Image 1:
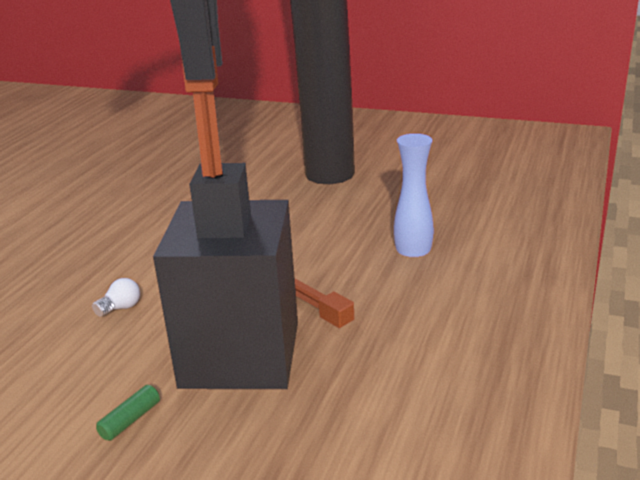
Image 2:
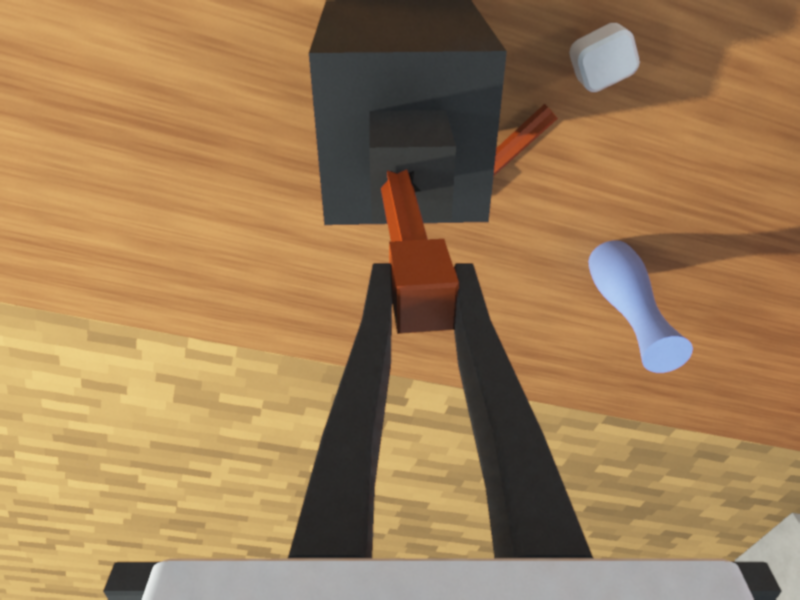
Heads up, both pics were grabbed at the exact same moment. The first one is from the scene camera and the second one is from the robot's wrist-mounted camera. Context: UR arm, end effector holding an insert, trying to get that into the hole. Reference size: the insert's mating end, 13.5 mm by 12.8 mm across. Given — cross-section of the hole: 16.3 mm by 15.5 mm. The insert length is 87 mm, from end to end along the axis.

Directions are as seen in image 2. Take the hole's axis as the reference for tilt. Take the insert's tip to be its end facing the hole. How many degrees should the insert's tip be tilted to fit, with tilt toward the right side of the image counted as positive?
4°

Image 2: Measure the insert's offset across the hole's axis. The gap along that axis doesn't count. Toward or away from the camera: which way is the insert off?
Toward the camera

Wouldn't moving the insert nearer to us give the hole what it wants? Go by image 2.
No

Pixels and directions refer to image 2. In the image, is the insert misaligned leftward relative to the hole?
Yes

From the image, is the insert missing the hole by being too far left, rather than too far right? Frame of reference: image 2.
Yes
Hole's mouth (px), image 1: (216, 175)
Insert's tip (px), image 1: (212, 174)
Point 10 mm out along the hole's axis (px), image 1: (215, 162)
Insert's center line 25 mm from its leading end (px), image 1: (208, 139)
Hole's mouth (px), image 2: (402, 185)
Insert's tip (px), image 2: (396, 182)
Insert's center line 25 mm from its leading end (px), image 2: (403, 211)
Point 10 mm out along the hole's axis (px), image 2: (403, 196)
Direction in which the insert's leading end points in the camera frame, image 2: [-0.11, -0.60, 0.79]
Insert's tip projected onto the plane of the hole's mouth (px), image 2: (396, 180)
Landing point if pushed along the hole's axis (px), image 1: (212, 177)

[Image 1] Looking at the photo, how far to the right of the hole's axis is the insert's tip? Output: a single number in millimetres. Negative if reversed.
-3
